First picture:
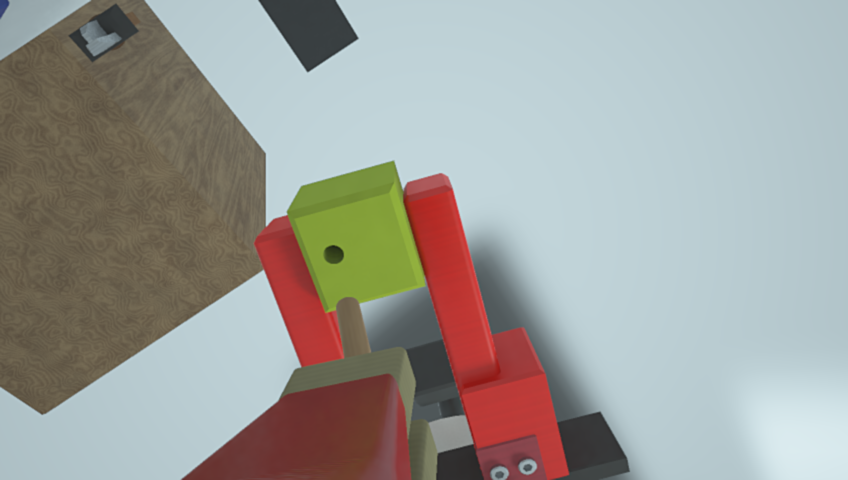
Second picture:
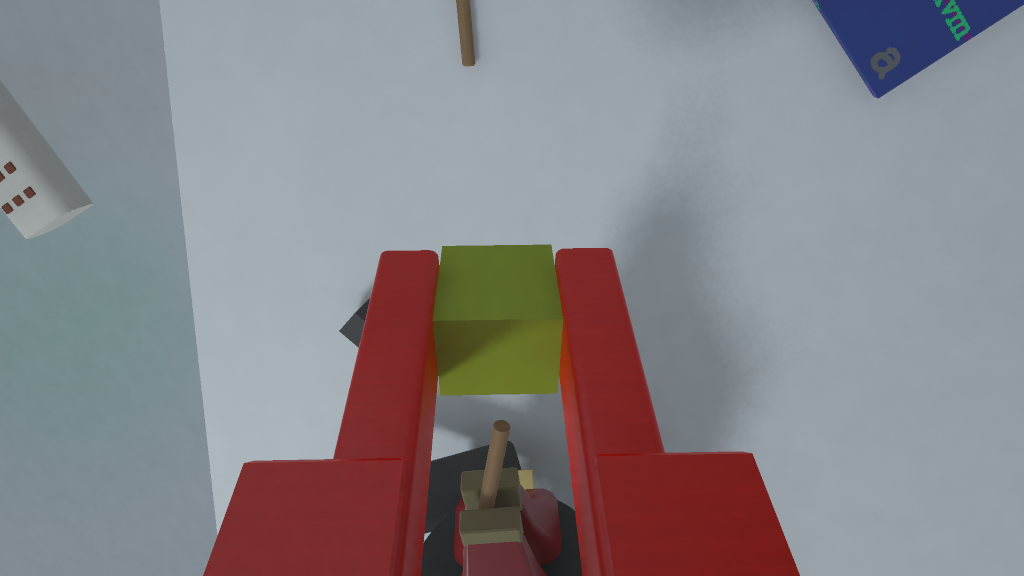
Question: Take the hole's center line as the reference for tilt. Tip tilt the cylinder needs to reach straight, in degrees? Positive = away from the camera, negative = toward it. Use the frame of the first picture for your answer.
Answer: +2°
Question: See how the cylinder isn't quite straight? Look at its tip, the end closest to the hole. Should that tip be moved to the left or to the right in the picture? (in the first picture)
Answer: Right
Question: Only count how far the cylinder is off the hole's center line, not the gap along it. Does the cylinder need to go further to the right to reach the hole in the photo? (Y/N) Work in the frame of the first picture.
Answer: N
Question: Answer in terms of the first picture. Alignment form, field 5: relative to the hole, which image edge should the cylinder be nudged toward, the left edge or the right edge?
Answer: Left edge
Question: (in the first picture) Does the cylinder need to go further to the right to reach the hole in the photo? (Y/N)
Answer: N
